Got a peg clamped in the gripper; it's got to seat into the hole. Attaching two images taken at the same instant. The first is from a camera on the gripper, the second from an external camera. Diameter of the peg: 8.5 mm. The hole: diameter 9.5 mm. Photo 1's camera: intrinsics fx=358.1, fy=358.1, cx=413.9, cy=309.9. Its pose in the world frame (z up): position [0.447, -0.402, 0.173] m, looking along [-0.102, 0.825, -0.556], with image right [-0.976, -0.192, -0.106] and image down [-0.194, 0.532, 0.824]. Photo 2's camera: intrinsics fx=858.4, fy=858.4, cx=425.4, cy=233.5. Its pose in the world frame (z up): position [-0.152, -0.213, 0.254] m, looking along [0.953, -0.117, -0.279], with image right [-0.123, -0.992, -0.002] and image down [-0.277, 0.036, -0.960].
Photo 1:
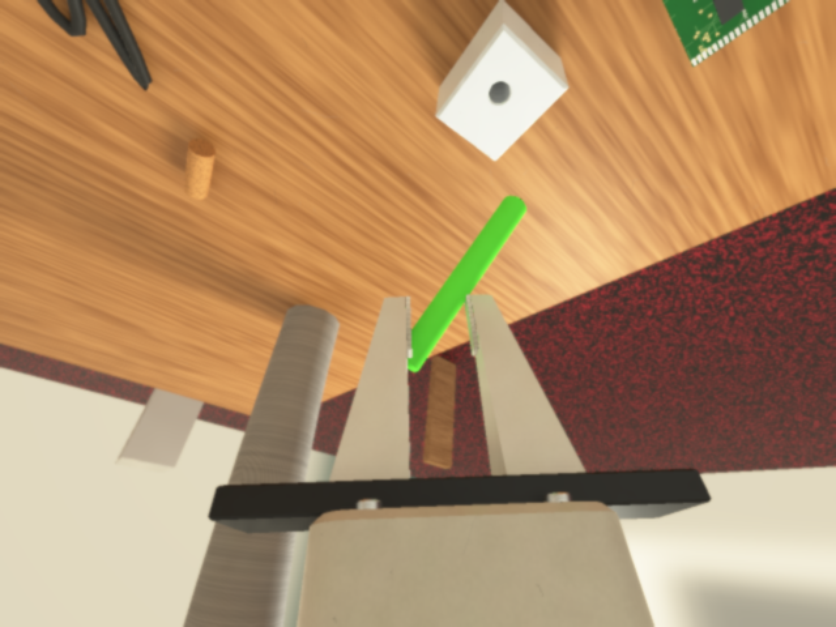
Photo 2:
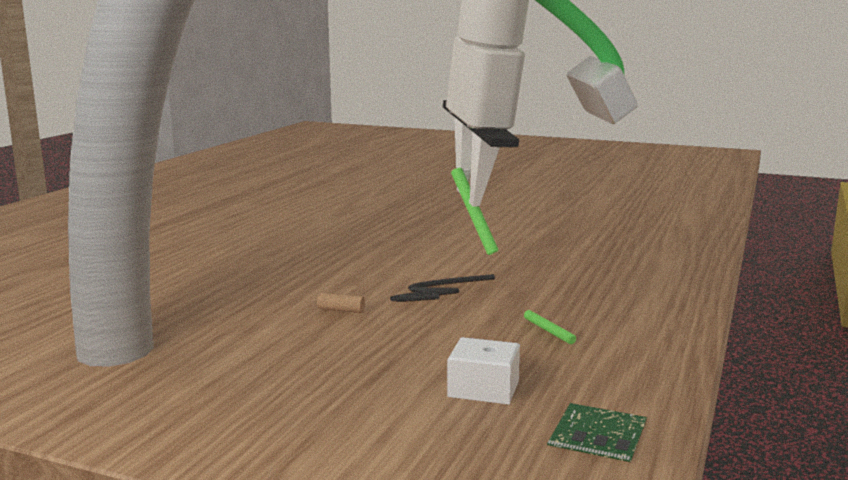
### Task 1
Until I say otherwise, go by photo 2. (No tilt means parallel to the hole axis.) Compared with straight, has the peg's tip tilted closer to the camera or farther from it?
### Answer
Closer to the camera.

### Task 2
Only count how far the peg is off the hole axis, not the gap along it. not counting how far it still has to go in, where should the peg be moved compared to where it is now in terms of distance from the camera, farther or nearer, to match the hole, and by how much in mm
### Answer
farther, 3.5 mm

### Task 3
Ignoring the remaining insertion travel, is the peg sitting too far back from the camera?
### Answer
No.

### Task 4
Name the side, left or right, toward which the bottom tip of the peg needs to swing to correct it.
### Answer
left

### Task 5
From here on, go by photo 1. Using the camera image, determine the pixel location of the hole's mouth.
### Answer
[499, 93]

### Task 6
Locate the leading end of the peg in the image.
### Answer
[516, 203]

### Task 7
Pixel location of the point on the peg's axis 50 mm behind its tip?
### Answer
[432, 324]

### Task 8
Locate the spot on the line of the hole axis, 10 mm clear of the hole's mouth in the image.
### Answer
[500, 104]

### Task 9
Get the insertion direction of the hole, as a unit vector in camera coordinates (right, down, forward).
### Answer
[0.11, -0.82, 0.56]

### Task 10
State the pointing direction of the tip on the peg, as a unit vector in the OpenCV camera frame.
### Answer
[0.57, -0.79, 0.22]

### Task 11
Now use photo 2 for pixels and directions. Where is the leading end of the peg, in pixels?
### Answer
[493, 253]

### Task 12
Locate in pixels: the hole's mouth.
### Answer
[490, 348]

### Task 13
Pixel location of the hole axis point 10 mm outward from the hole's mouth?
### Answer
[490, 336]

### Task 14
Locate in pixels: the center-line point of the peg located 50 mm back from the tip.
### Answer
[464, 188]

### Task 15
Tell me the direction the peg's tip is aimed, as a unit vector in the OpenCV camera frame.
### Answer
[0.40, 0.91, -0.13]

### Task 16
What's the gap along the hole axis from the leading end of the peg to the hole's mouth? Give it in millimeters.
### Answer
73.9 mm

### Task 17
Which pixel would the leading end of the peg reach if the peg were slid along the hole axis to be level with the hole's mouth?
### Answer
[491, 350]

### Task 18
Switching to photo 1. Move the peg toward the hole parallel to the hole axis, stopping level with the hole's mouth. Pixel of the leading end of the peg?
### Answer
[507, 94]
